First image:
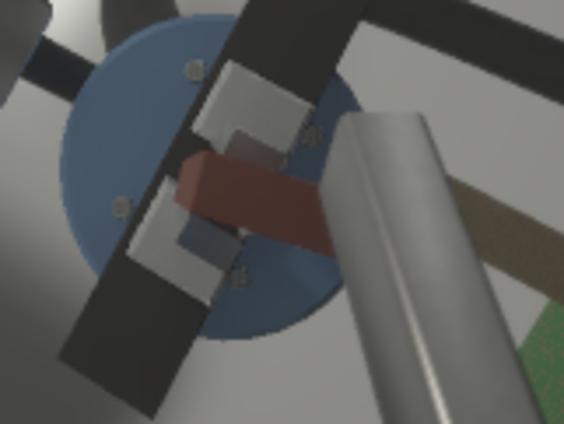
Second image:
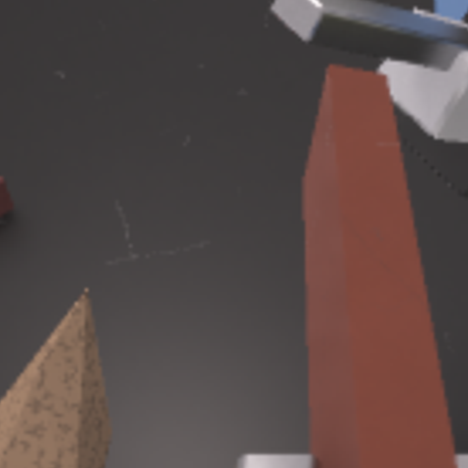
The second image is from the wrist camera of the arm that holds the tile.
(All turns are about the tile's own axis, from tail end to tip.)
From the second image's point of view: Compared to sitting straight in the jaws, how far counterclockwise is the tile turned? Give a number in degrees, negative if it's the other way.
-13
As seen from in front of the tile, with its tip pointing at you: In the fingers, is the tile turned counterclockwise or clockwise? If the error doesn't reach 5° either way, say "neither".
Counterclockwise
